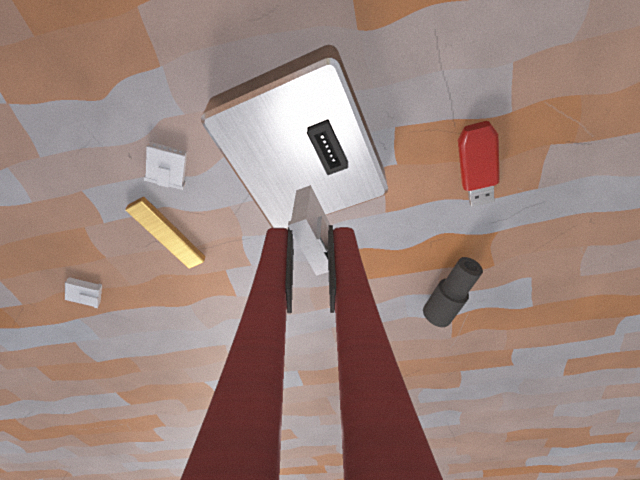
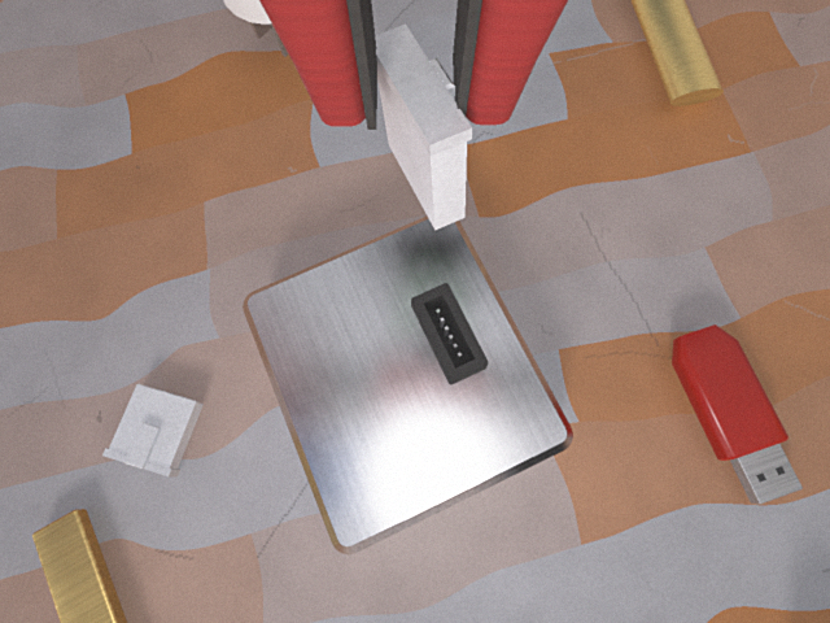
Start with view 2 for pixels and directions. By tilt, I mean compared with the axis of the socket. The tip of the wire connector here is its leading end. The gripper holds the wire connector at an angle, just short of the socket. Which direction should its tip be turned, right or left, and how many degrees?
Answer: Left, 2 degrees
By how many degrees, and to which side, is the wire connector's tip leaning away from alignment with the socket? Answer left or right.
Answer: 2 degrees, right
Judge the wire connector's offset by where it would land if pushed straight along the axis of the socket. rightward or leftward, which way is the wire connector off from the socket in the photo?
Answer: leftward
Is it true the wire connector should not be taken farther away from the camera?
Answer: Yes
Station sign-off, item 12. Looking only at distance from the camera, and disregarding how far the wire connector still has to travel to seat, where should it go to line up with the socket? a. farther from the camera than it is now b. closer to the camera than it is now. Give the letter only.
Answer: b
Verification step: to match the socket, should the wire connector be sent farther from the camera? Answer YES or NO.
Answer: NO
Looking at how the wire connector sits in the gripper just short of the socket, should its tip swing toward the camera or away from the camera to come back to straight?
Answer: Its tip should swing 5° away from the camera.
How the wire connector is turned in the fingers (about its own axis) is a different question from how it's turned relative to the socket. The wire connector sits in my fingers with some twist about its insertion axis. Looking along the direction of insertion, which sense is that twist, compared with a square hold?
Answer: Counterclockwise
